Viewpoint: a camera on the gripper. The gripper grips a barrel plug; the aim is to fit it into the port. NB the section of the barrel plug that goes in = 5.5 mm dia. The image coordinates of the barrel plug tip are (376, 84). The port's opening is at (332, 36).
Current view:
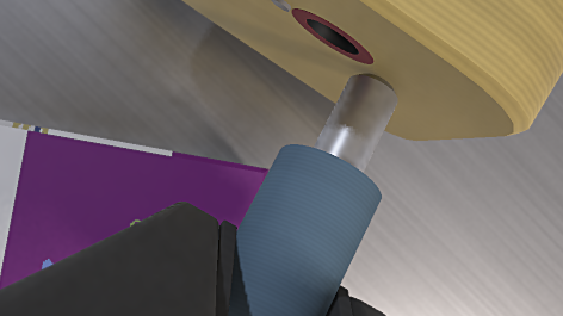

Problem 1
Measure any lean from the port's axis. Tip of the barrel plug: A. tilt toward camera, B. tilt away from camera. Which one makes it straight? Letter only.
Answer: A
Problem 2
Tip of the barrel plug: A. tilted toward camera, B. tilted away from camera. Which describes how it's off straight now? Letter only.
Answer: B
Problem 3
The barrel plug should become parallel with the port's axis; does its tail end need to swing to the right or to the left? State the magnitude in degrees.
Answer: Left, 4°
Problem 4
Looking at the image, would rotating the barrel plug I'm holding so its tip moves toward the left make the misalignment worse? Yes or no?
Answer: Yes
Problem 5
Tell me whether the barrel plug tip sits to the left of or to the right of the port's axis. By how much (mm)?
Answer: Right, 6.1 mm
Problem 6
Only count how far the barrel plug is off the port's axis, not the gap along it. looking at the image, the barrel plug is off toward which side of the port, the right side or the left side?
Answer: the right side
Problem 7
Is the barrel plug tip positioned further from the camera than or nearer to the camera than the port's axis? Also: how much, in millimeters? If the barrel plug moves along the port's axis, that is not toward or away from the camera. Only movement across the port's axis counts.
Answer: Further, 5.0 mm
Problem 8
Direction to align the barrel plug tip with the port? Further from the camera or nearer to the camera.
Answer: Nearer
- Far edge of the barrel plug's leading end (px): (372, 91)
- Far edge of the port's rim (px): (330, 42)
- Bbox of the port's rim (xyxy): [306, 18, 358, 54]
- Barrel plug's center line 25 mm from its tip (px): (266, 302)
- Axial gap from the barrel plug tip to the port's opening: 0.6 mm
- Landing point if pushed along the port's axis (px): (379, 79)
